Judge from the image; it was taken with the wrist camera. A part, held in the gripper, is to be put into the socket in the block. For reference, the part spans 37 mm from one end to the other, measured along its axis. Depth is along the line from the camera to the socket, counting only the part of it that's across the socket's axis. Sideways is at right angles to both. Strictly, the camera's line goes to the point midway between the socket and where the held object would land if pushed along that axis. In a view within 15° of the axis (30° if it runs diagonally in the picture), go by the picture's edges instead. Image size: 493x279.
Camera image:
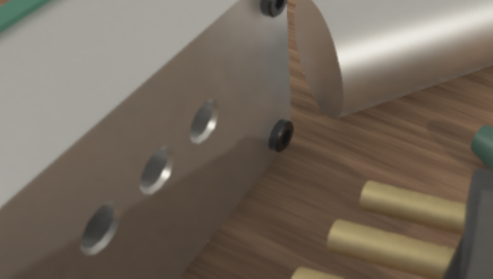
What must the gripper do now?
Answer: Tilt the part's back end 4° toward the bottom of the picture, pivoting on its leading end. Roll it 17° counterclockwise, as seen from its back end. Then push it straight in.
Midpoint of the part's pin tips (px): (333, 235)
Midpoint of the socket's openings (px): (157, 170)
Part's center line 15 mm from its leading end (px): (428, 260)
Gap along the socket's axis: 0.031 m
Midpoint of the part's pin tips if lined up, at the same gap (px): (335, 232)
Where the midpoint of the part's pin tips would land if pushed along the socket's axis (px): (155, 172)
